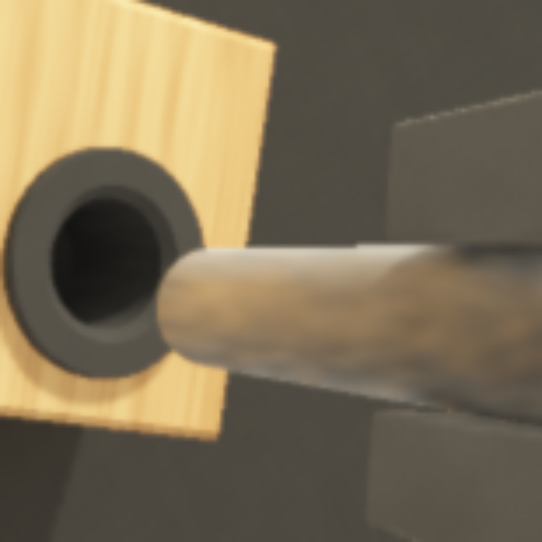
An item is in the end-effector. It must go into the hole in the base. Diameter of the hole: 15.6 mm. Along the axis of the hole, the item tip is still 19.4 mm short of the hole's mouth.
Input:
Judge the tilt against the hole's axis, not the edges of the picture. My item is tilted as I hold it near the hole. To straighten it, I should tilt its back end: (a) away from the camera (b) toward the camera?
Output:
a
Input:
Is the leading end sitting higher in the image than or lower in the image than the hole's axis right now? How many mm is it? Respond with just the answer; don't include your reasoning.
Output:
4.0 mm lower
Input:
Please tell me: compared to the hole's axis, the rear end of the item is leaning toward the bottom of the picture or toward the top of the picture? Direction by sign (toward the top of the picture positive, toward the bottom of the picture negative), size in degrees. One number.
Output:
0
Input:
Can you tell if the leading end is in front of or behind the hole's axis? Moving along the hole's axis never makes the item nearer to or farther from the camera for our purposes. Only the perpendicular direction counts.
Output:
Behind
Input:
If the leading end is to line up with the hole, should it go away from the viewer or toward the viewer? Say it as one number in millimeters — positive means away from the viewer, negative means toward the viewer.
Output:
-0.8
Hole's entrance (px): (113, 264)
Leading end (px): (212, 308)
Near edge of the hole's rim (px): (56, 259)
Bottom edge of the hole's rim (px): (109, 330)
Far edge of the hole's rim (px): (168, 269)
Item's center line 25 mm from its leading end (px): (304, 315)
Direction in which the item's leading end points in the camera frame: [-0.39, -0.10, 0.92]
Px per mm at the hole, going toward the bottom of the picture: 8.5
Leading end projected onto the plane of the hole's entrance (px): (117, 299)
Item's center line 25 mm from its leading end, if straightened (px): (362, 322)
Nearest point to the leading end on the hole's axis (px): (209, 270)
